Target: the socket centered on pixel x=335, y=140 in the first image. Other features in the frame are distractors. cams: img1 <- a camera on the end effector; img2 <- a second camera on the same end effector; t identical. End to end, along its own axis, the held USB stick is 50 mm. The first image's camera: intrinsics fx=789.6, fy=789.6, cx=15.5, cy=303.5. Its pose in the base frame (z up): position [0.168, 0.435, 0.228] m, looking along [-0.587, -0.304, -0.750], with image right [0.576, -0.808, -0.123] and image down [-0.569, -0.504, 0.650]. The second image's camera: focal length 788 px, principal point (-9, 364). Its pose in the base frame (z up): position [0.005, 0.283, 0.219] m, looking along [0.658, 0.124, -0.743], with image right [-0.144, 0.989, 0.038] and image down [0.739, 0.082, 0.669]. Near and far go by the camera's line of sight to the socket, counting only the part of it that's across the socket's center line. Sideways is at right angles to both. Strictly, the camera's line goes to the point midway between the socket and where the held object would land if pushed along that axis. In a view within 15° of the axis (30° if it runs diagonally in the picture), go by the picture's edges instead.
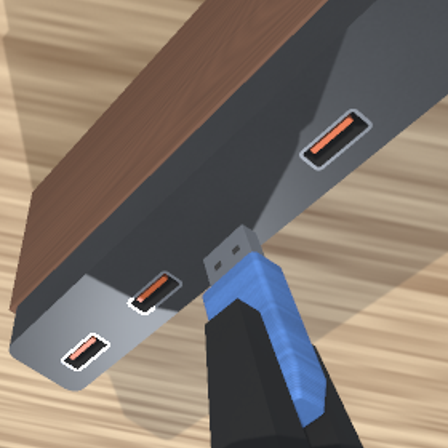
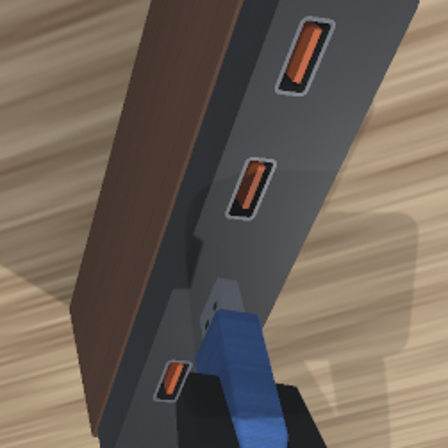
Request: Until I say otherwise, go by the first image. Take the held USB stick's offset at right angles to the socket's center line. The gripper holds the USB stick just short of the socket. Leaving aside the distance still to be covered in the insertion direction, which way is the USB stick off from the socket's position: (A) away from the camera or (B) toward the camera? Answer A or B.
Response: A

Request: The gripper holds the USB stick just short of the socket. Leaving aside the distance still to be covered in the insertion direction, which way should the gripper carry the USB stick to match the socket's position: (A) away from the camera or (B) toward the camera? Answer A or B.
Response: B

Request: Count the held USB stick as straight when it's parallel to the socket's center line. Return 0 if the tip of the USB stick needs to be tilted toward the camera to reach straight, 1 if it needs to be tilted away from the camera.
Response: 1

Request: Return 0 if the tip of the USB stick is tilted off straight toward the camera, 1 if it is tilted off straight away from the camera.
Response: 0

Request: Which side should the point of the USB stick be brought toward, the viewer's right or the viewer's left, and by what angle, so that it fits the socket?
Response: The viewer's right, 6.2°

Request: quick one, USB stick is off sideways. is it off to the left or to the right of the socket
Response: to the left

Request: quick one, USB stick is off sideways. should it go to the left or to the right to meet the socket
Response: to the right

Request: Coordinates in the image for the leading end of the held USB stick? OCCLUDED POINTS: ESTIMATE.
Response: (229, 246)

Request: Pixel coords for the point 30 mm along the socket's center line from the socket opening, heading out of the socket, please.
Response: (366, 225)

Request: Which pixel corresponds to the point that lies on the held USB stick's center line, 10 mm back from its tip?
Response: (238, 275)

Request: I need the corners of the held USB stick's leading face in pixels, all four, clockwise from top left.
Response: (202, 259), (241, 223), (256, 233), (217, 268)

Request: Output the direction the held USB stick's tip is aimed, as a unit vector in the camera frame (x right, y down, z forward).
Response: [0.00, -0.66, 0.75]

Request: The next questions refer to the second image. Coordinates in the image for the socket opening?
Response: (172, 381)

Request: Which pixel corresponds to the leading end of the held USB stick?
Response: (218, 300)

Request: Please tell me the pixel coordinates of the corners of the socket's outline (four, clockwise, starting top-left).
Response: (169, 361), (189, 363), (174, 400), (155, 398)

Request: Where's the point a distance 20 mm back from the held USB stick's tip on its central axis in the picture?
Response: (230, 364)

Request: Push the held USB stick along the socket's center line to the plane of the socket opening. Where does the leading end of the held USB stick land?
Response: (211, 284)

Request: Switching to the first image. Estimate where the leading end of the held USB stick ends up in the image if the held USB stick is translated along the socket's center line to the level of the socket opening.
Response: (227, 231)
